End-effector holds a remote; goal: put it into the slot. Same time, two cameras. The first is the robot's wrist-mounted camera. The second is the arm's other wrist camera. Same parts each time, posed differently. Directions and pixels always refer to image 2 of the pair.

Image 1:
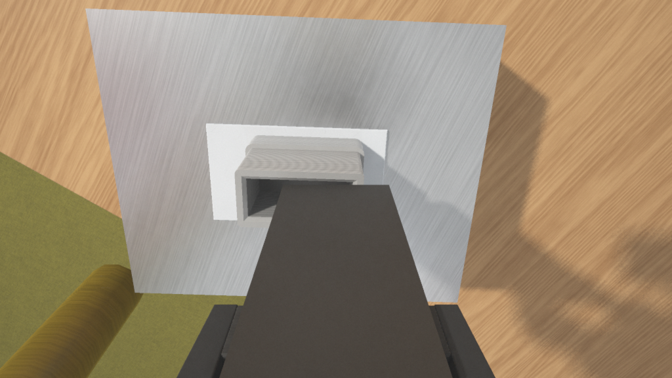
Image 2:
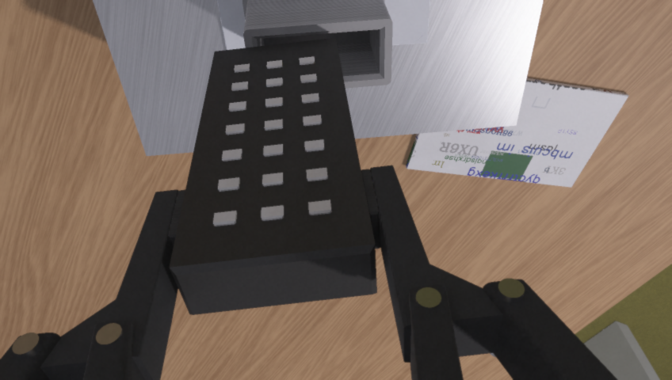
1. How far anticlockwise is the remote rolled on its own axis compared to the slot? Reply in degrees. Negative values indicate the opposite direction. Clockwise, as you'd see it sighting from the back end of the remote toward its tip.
2

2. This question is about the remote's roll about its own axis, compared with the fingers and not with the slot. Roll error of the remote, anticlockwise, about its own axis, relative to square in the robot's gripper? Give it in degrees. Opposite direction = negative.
0

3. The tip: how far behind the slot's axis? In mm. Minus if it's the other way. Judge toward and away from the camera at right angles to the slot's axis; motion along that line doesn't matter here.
1.0

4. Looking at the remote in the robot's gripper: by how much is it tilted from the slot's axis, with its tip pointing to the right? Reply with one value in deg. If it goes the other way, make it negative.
0

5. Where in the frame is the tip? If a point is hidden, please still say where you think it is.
(278, 63)

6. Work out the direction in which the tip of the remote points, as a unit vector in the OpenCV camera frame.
[-0.08, -0.65, 0.76]

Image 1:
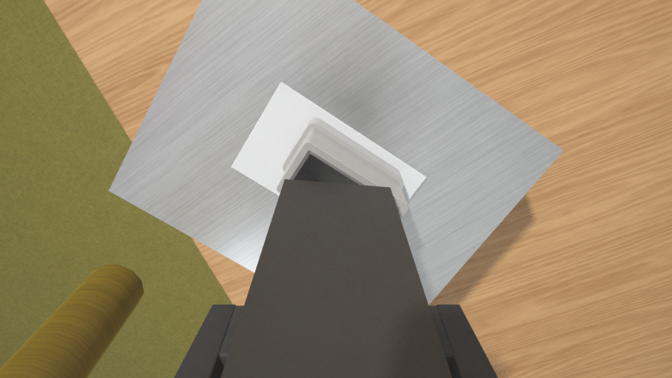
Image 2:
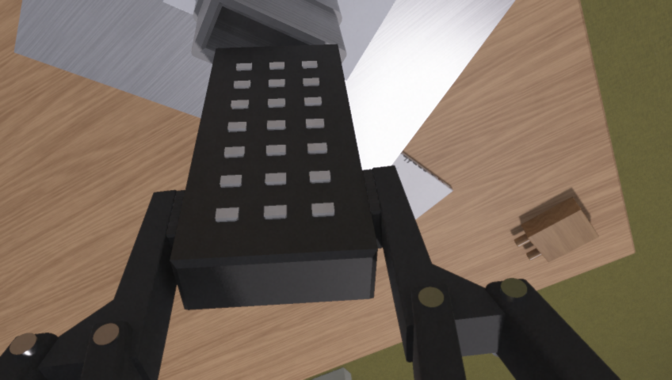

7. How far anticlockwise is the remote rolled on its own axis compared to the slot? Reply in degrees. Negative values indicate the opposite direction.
28

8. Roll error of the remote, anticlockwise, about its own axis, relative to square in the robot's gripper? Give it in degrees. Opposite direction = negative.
-5

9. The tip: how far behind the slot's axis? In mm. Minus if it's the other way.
1.4

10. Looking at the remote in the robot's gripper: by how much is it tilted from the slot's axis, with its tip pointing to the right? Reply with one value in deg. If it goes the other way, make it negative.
2

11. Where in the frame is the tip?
(278, 65)

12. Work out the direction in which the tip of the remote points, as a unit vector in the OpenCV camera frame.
[-0.07, -0.64, 0.76]

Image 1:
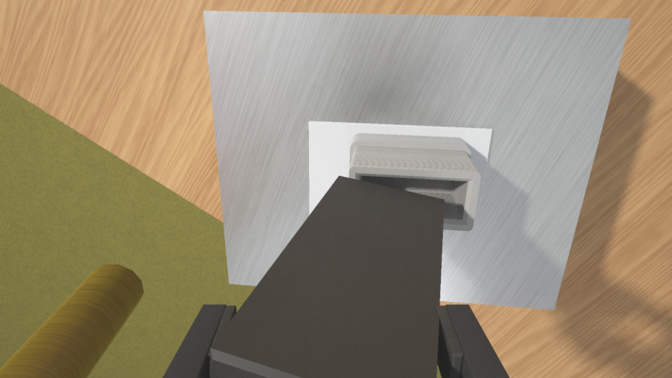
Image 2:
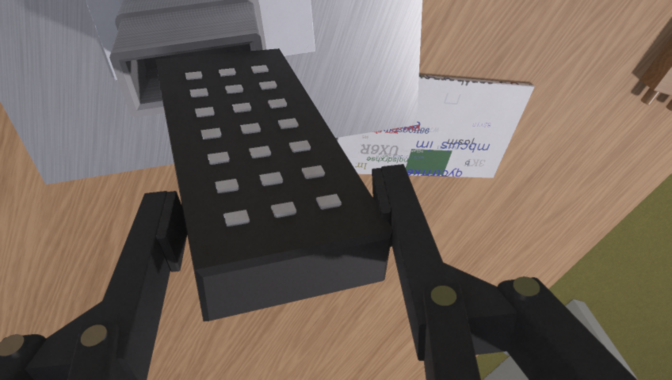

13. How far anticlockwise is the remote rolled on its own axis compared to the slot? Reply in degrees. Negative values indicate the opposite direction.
-7

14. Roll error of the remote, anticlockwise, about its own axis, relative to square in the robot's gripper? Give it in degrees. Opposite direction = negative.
-8

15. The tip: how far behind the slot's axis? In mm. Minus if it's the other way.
-3.4

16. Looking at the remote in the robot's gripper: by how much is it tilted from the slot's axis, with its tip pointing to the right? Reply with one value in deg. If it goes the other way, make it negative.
-8

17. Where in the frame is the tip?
(220, 73)

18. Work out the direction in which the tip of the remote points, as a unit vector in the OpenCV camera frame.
[-0.32, -0.60, 0.73]

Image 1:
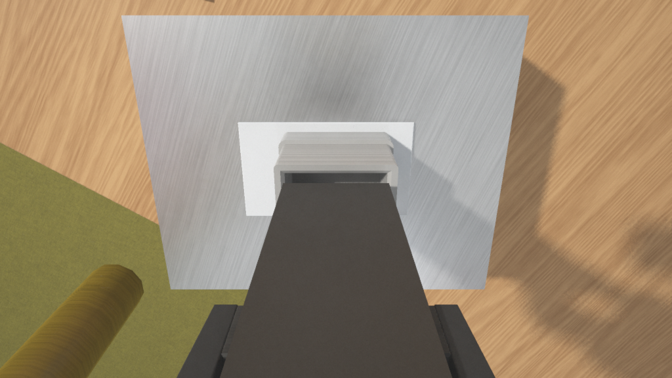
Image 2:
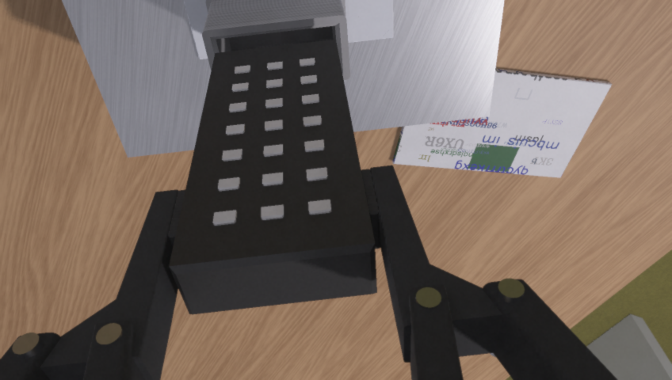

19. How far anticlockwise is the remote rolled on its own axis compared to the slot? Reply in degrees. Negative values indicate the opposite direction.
0

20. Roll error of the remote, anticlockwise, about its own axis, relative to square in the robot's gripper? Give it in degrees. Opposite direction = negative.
0

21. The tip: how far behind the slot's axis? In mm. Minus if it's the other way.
0.0

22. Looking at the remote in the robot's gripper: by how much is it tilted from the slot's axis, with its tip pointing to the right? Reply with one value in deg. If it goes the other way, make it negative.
0

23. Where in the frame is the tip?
(278, 65)

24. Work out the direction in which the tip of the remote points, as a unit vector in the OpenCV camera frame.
[-0.07, -0.64, 0.76]

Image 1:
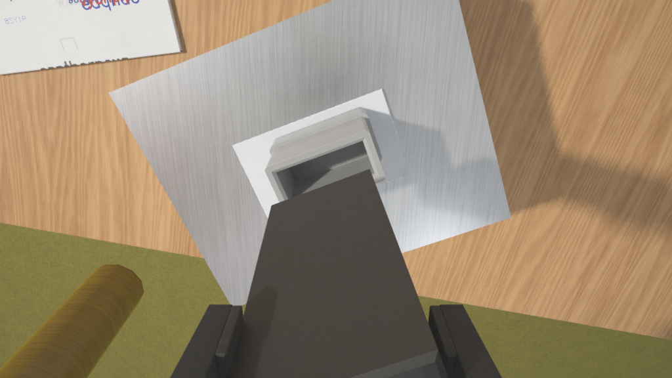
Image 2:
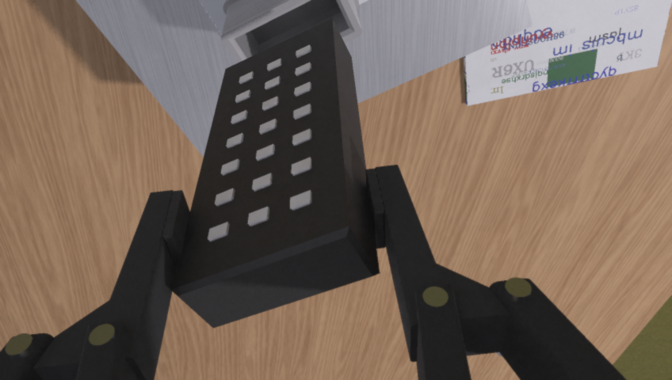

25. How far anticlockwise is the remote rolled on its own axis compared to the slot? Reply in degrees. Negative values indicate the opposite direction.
0

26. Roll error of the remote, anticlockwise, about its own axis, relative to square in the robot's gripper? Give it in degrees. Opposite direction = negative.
21

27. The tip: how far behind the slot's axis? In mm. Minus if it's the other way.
-2.5

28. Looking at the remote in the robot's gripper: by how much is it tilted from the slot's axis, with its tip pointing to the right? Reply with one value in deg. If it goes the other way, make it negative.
2

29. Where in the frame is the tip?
(288, 61)

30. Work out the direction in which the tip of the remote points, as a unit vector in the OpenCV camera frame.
[-0.03, -0.66, 0.75]
